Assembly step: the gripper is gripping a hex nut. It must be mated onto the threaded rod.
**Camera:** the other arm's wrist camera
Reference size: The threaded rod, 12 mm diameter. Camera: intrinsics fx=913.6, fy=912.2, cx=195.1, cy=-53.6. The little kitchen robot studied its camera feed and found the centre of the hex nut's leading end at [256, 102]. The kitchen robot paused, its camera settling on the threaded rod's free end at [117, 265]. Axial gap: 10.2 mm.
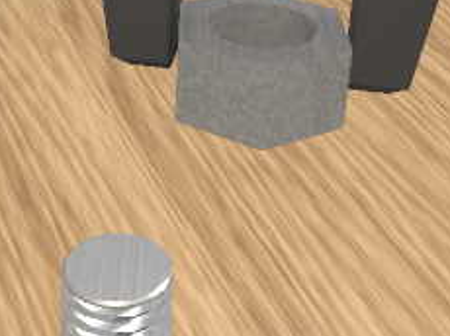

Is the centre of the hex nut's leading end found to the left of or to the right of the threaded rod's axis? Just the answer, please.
right
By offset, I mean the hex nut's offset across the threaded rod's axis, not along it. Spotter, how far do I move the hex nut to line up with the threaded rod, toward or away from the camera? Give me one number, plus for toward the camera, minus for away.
+18 mm
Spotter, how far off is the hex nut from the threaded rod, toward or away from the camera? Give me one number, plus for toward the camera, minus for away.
-18 mm
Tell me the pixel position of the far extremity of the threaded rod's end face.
[123, 231]
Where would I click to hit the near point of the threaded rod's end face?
[111, 303]
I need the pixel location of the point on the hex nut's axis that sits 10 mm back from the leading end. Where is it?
[262, 26]
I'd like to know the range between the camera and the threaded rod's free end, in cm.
10.2 cm
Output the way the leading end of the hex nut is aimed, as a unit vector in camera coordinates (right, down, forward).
[-0.05, 0.94, 0.33]
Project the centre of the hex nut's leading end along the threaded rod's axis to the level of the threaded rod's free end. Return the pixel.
[250, 175]
